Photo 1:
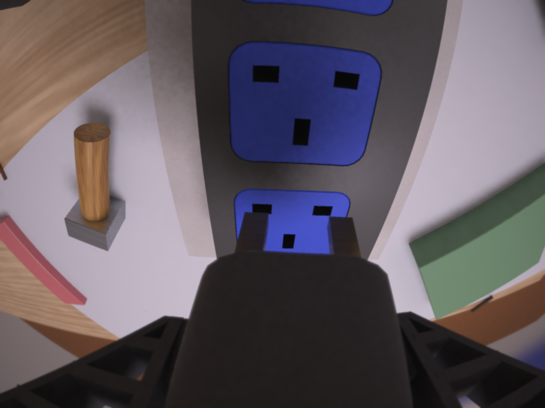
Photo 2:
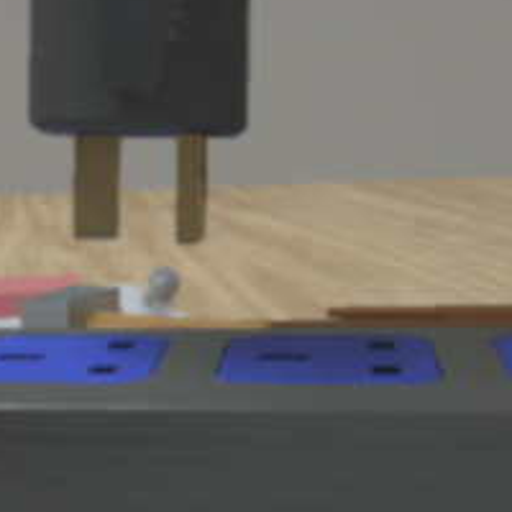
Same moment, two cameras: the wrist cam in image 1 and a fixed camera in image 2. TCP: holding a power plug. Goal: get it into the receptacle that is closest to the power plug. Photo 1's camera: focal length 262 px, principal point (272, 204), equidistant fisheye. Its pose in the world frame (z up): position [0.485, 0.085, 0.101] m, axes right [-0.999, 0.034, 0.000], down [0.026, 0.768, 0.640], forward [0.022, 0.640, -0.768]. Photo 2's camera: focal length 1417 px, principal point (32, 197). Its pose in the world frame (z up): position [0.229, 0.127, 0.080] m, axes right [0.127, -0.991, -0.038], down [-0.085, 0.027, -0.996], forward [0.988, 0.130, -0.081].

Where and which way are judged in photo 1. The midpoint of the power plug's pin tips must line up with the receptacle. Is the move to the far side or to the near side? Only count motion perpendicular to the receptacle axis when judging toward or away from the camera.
far side

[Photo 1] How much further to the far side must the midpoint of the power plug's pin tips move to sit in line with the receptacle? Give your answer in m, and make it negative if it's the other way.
0.0146

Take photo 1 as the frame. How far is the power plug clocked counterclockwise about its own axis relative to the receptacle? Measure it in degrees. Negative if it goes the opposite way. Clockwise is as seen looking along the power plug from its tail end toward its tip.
2.4

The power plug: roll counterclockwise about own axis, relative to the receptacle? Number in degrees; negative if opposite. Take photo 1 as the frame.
2.4

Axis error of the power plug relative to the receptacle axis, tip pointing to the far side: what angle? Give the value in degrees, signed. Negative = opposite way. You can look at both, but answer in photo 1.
2.8

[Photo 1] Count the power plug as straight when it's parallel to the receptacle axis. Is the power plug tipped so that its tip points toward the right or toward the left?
Its tip points toward the right.

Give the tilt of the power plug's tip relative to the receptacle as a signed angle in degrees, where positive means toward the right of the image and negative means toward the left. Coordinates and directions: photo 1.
+4.4°
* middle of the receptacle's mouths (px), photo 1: (290, 228)
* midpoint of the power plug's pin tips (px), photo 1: (296, 244)
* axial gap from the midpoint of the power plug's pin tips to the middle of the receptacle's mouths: 0.0210 m
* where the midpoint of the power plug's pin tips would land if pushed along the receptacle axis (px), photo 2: (141, 356)
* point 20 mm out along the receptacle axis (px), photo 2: (56, 247)
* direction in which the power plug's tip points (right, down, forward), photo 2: [-0.02, 1.00, 0.01]
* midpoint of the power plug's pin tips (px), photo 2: (137, 240)
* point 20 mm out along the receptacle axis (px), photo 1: (293, 270)
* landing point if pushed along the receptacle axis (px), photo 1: (292, 198)
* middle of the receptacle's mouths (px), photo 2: (60, 357)
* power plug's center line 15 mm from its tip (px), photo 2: (139, 155)

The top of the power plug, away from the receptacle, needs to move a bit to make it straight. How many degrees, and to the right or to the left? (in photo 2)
2.9° to the left

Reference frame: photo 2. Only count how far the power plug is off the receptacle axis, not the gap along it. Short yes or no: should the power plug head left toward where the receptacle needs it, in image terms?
Yes

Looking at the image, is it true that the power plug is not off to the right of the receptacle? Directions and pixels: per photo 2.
No
